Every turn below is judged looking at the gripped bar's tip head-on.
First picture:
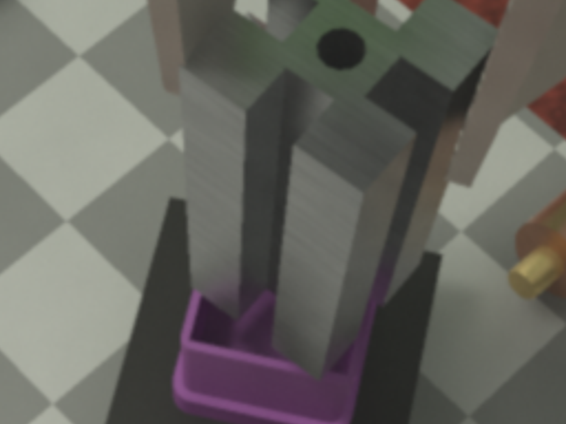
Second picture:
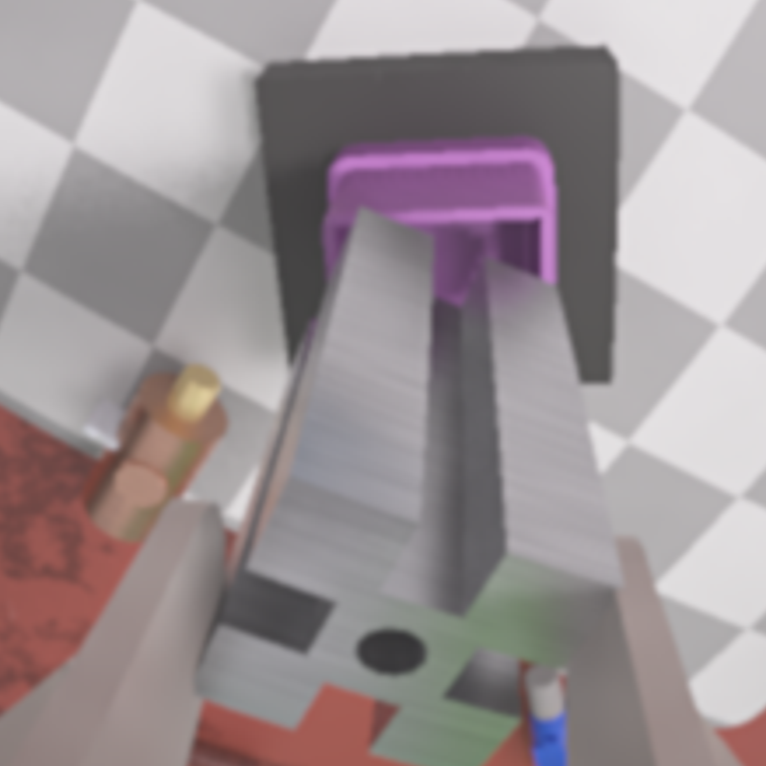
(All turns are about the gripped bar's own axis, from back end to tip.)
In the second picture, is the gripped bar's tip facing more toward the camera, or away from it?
away
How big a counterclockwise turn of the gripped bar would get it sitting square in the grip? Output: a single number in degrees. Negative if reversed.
-18.9
